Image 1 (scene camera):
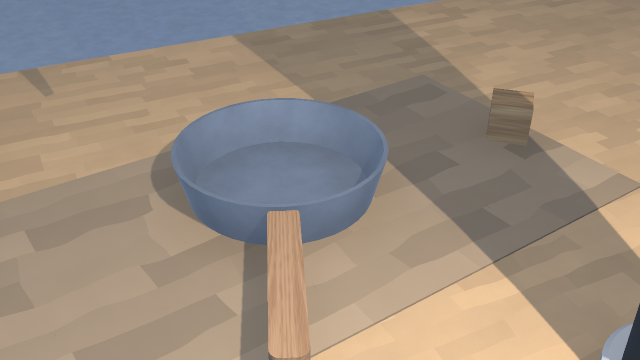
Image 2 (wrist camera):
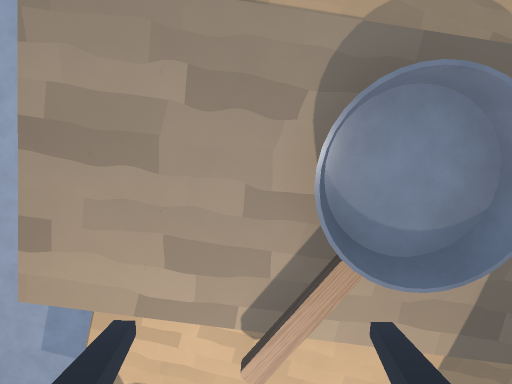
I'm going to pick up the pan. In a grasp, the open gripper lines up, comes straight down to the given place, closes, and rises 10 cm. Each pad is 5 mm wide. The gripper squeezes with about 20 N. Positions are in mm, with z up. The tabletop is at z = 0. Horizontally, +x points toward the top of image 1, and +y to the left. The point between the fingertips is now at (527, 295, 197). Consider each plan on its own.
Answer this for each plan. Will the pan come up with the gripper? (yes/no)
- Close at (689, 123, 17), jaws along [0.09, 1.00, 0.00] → no
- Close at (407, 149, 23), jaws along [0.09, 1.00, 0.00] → no
